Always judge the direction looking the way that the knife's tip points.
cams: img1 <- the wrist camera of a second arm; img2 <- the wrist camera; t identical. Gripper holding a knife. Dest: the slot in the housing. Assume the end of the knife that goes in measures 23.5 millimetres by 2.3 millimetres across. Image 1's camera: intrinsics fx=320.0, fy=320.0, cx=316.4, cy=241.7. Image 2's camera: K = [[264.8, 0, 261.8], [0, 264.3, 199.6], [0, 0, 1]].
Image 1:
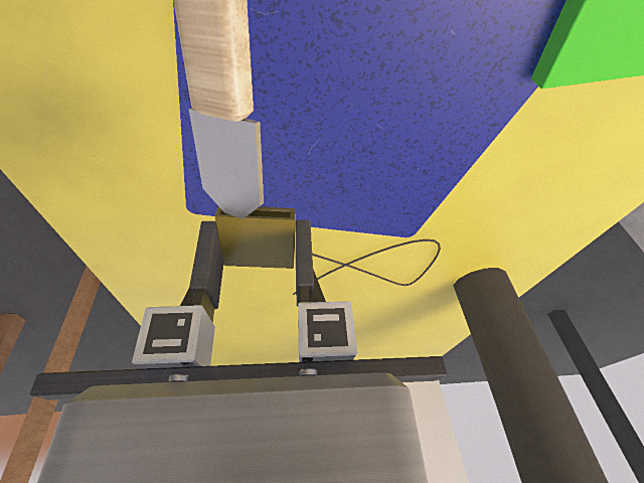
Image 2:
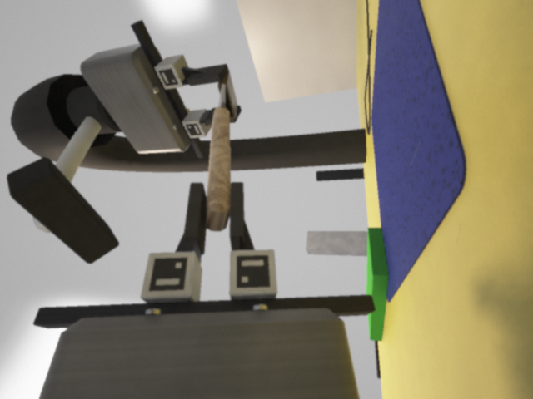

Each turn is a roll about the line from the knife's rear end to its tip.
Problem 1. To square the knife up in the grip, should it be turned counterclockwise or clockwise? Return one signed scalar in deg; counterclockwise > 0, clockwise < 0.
14
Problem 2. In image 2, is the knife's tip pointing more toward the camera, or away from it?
away
